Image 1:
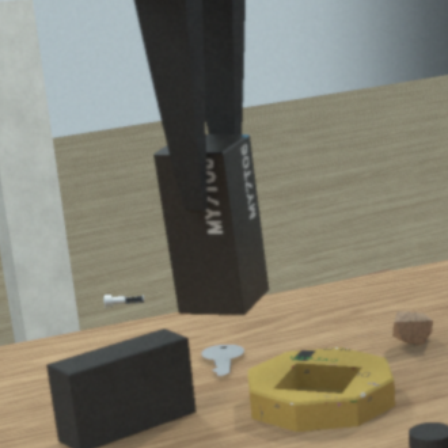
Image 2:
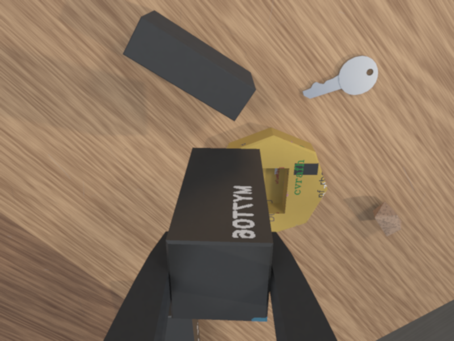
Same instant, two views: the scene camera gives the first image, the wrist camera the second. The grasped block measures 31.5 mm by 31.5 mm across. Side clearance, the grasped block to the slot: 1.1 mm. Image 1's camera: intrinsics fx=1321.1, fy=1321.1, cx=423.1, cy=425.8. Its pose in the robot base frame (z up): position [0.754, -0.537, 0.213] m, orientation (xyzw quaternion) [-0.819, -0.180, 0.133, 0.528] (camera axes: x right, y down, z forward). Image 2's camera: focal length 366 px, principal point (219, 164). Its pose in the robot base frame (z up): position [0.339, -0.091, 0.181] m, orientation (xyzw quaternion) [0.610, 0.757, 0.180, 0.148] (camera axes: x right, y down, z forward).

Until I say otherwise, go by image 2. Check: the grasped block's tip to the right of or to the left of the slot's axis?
left

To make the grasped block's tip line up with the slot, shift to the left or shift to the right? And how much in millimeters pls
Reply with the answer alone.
18.2 mm right

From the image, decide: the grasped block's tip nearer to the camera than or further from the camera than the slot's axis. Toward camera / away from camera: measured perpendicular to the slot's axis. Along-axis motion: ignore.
nearer

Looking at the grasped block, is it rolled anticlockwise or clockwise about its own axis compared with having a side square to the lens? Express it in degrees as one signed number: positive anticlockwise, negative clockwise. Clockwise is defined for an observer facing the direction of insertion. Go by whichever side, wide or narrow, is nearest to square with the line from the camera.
3

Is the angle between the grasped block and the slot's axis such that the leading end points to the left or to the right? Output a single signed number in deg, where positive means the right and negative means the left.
2

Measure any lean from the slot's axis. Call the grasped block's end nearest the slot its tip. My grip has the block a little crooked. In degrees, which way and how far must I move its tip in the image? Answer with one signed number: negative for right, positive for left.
2°

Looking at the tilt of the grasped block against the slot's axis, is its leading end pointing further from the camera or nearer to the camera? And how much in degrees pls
2° further

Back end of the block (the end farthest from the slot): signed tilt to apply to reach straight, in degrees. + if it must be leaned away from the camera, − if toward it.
2°
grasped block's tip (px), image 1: (224, 303)
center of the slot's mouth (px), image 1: (318, 377)
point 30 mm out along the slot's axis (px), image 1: (314, 317)
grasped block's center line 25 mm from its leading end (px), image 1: (217, 249)
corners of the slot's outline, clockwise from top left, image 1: (296, 362), (362, 367), (342, 393), (272, 388)
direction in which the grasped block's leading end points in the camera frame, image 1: [0.07, 0.90, 0.43]
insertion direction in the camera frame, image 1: [0.03, 0.91, 0.41]
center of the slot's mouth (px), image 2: (260, 191)
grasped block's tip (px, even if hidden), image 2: (225, 177)
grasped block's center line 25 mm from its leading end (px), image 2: (224, 204)
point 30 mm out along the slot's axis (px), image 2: (265, 219)
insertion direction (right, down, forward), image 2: [0.00, -0.45, 0.89]
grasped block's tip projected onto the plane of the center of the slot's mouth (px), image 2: (225, 142)
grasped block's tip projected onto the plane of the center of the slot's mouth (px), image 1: (233, 391)
